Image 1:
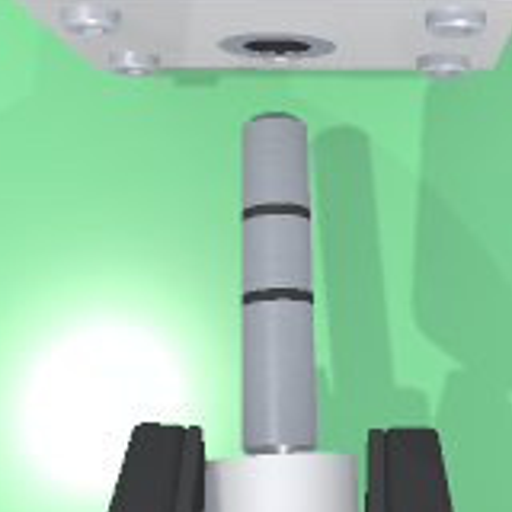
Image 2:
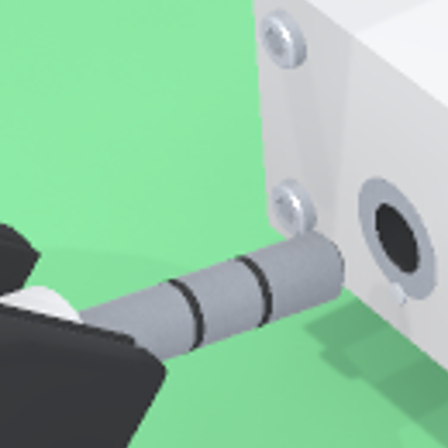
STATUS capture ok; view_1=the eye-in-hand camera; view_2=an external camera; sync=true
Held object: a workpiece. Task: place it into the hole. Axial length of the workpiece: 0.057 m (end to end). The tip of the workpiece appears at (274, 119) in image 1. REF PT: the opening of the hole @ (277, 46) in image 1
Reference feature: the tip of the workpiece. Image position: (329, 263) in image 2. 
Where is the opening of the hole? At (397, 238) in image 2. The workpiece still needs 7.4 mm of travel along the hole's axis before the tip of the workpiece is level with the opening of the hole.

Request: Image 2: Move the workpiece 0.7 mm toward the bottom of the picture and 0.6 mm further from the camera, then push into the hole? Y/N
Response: No. Tilt the workpiece's tail end 5.2° toward the bottom of the picture and 9.8° further from the camera, pivoting on its tip. Then make that move, and push it straight in.
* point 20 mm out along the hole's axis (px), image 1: (271, 255)
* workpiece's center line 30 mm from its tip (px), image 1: (280, 459)
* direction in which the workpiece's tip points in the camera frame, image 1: [-0.04, -0.89, 0.46]
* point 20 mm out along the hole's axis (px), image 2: (212, 328)
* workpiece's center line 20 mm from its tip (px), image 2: (149, 326)
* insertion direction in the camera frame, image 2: [0.81, -0.44, 0.39]
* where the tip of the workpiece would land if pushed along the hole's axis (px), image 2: (396, 230)
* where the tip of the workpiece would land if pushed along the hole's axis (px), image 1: (276, 44)
